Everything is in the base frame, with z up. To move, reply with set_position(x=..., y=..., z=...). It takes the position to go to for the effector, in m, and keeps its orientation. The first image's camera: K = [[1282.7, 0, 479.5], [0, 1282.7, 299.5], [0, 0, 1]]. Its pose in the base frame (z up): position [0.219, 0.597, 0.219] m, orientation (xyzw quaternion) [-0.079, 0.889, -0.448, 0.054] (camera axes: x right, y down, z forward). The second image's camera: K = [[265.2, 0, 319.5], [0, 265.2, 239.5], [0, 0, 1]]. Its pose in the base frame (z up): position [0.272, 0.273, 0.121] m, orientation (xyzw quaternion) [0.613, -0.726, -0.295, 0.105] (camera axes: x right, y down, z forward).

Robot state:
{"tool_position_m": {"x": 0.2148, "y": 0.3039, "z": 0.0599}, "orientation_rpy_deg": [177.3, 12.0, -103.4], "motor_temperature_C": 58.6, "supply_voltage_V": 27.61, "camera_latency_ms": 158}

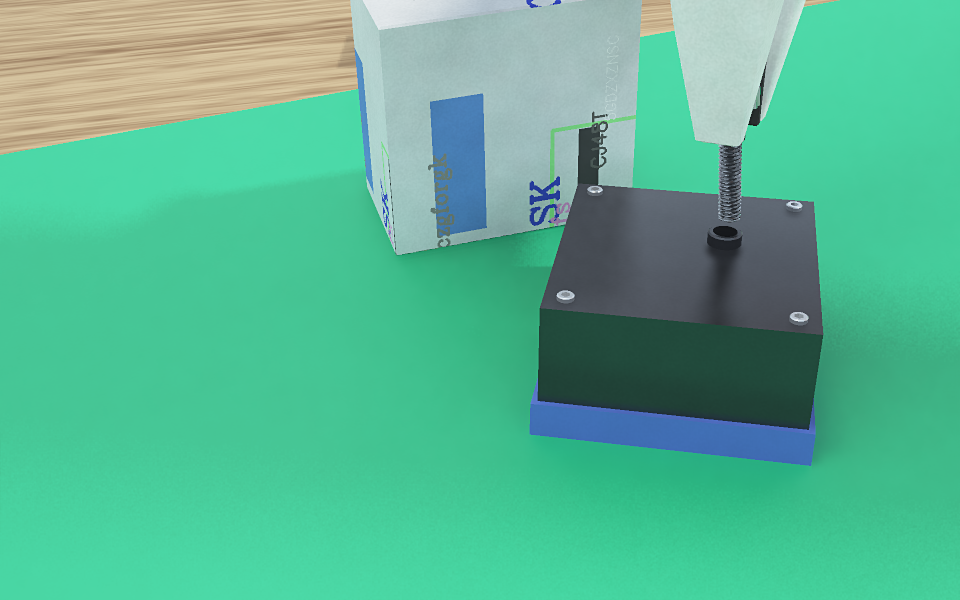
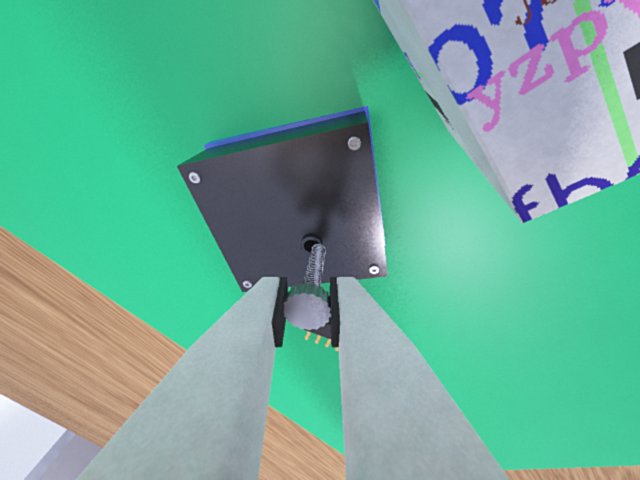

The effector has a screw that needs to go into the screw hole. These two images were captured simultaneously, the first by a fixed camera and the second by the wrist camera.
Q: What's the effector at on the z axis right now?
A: 0.0599
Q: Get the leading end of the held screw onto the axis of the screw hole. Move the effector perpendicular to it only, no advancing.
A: set_position(x=0.2156, y=0.3073, z=0.0603)
